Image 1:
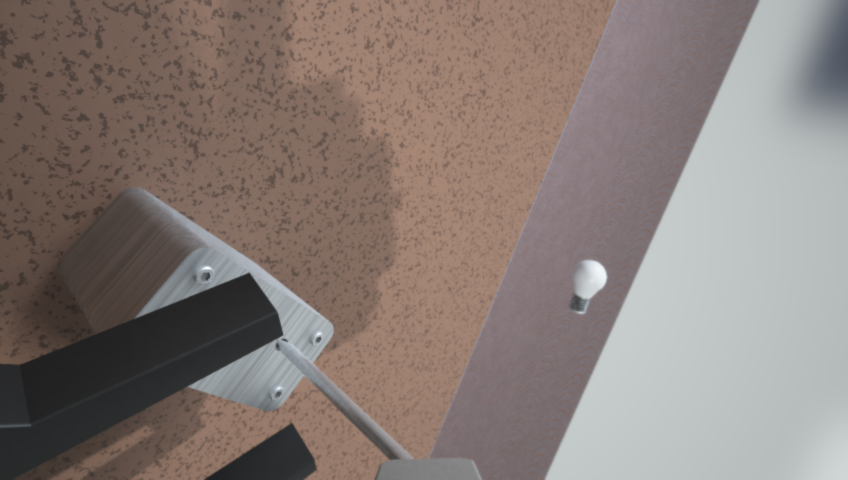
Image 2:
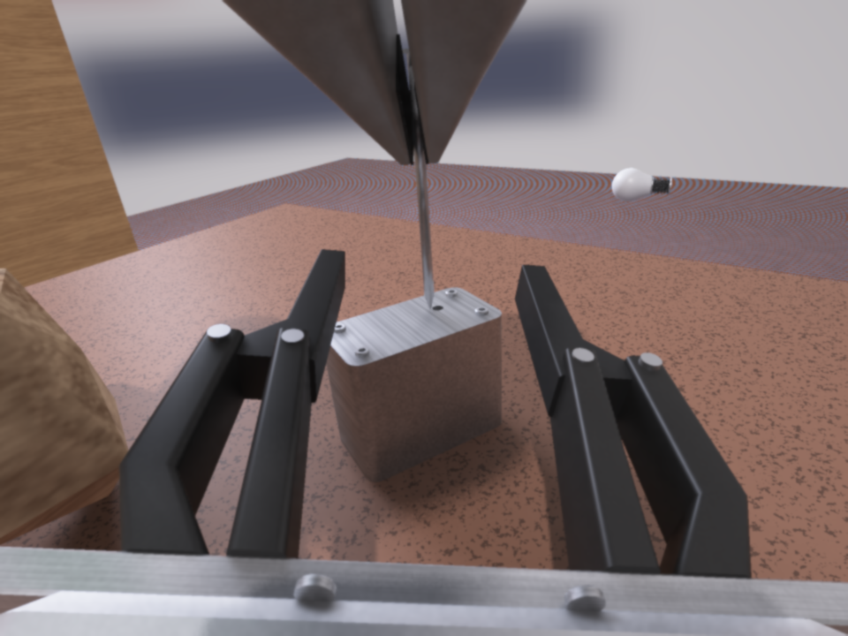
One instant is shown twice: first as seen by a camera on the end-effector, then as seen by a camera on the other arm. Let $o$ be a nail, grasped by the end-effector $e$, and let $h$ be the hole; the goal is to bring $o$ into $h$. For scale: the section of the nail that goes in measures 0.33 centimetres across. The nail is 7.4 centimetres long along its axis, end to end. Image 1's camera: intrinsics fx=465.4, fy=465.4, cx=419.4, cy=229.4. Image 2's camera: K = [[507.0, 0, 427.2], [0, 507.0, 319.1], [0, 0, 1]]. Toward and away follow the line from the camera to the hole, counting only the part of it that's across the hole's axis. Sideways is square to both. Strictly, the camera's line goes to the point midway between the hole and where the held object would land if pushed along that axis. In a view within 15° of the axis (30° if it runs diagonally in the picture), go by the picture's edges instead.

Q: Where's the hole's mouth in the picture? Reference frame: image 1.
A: [281, 344]

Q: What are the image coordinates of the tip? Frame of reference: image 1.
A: [277, 339]

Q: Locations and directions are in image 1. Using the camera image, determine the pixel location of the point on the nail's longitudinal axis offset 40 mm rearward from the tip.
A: [381, 439]

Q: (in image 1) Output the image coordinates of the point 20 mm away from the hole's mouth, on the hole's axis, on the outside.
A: [327, 388]

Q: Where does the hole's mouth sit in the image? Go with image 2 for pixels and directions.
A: [437, 308]

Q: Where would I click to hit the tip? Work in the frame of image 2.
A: [430, 308]

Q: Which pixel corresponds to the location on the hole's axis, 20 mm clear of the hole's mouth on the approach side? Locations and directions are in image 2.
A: [433, 248]

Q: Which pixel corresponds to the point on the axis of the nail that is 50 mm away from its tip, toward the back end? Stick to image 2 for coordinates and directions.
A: [419, 146]

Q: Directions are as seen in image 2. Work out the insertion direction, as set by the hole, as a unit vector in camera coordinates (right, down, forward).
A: [0.07, 0.89, 0.46]

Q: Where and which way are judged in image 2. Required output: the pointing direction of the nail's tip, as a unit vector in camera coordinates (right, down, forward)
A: [0.06, 0.88, 0.46]

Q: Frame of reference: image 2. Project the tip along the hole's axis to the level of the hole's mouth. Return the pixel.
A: [430, 309]

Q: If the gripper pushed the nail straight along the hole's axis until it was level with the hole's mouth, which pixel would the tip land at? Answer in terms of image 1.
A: [277, 339]

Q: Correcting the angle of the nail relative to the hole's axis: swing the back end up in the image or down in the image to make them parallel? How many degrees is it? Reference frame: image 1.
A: 0 degrees
